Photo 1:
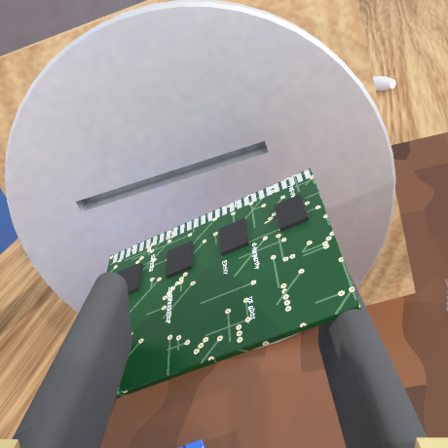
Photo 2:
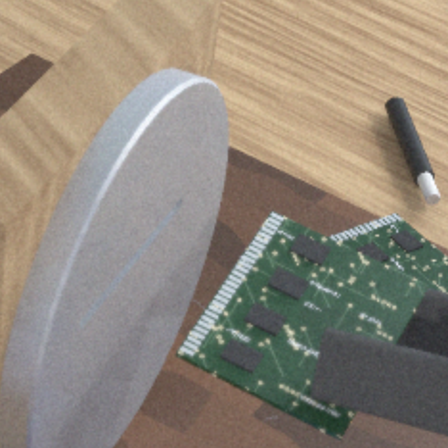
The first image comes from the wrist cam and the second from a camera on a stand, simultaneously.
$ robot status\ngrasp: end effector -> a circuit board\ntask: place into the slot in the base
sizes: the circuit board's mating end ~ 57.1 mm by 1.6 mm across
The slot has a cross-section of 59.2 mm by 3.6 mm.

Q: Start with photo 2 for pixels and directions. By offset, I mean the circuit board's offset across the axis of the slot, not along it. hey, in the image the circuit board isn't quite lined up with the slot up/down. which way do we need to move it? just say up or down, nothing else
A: down
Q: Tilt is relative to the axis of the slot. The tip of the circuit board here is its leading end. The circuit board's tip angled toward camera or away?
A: toward
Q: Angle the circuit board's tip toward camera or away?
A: away
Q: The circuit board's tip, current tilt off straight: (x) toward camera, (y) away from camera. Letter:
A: x
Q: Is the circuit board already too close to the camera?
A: No
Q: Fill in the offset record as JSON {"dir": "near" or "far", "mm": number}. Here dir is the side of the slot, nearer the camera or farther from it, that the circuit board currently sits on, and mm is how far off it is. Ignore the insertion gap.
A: {"dir": "far", "mm": 11.3}
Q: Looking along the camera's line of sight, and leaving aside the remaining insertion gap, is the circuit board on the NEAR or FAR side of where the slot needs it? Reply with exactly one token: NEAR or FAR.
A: FAR
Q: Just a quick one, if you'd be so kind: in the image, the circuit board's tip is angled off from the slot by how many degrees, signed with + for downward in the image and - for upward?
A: -5.8°
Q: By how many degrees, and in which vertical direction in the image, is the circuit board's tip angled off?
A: 5.8° up
